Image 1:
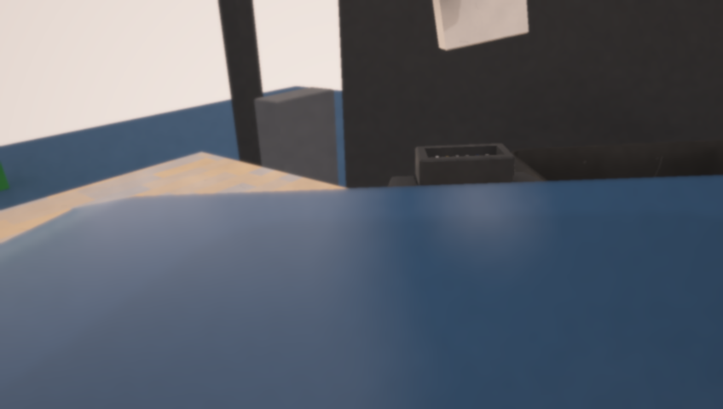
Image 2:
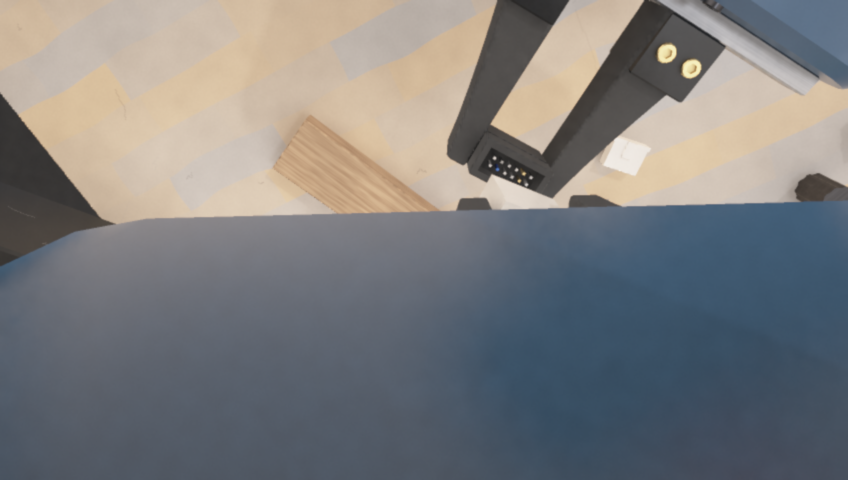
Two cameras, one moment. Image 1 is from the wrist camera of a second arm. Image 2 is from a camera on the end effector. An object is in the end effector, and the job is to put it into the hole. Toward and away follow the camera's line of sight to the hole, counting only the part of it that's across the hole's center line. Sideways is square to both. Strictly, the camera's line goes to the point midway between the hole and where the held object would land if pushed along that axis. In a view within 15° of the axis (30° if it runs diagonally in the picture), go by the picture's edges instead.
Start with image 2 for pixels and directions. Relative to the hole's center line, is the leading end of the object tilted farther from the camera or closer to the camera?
Closer
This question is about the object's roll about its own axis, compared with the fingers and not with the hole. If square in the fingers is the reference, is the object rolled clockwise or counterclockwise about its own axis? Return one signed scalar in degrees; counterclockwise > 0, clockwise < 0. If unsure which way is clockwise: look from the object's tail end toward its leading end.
-27
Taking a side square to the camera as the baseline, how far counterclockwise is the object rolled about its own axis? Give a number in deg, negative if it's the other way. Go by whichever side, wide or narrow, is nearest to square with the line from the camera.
32
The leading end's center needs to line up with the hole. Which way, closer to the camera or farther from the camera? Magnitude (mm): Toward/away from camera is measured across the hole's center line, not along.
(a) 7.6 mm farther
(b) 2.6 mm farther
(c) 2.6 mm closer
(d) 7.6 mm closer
b
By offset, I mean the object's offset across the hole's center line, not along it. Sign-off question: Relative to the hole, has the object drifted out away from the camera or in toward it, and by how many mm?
In toward the camera, 2.6 mm
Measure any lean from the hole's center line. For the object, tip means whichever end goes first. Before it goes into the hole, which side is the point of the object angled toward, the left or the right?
It's angled toward the left.
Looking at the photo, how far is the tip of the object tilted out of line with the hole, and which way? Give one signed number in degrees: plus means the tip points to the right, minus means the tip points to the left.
-5°
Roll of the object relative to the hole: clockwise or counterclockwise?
Counterclockwise
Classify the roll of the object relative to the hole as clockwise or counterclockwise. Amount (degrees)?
Counterclockwise, 3°
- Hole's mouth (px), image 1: (463, 151)
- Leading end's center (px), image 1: (482, 41)
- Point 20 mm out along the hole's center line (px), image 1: (467, 67)
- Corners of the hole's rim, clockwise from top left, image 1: (424, 148), (496, 145), (505, 154), (427, 157)
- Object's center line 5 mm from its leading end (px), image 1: (479, 17)
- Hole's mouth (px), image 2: (511, 173)
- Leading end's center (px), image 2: (515, 199)
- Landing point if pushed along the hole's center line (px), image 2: (502, 167)
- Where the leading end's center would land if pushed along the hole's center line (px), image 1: (476, 151)
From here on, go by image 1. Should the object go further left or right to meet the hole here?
left
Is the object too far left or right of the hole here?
right
